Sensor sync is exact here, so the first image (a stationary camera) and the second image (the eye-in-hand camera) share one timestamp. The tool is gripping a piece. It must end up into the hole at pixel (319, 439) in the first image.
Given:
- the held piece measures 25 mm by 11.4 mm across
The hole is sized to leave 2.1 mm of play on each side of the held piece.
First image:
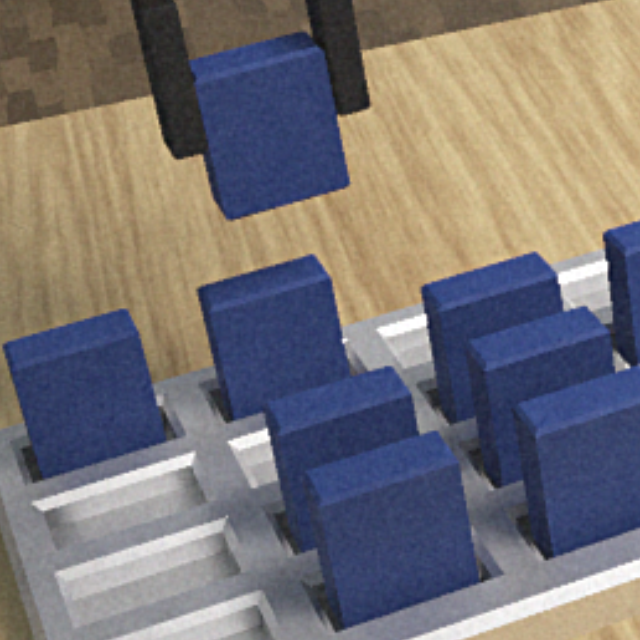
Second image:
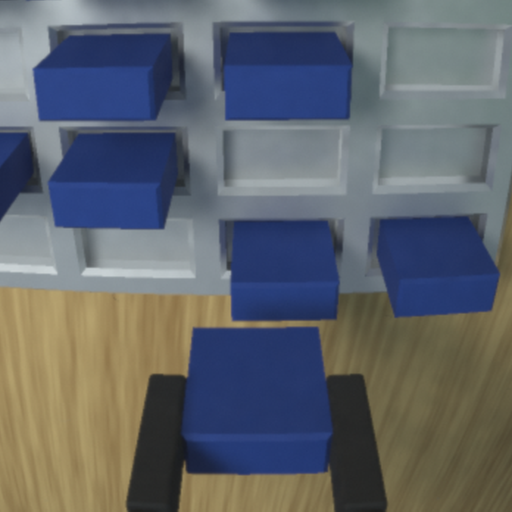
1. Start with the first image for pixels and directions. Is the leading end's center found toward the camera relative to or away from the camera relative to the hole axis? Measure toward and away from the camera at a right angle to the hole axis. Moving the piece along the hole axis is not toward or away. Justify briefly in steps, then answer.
The first image: leading end at [282, 195], hole at [319, 439]
The second image: leading end at [255, 345], hole at [282, 161]
Let g be the gap along the axis, d the offset away from the first image's camera, and s the offset to the right in the first image
s ≈ 2.7 mm
In the first image it looks 47.8 mm out along the axis: 0.85 g + 0.53 d = 47.8
In the second image it looks 37.2 mm out along the axis: 0.42 g + 0.87 d - 0.24 s = 37.2
Solving: g = 41.6 mm, d = 23.4 mm
Answer: away

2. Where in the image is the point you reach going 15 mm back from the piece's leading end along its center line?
[266, 125]

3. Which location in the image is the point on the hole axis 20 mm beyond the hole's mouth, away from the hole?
[301, 351]

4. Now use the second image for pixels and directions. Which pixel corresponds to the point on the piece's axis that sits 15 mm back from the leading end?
[256, 397]

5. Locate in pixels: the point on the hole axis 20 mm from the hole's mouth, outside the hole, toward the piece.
[286, 200]

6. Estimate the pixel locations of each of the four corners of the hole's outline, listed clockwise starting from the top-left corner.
[222, 132], [343, 131], [340, 189], [223, 190]

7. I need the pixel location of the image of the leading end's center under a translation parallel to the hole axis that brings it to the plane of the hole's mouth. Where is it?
[255, 238]

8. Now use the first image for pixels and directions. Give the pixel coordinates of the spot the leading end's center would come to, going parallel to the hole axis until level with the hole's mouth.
[320, 379]

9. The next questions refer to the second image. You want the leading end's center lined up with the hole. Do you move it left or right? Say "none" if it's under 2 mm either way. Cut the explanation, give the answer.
right

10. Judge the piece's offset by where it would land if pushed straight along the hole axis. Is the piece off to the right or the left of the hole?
It's off to the left.
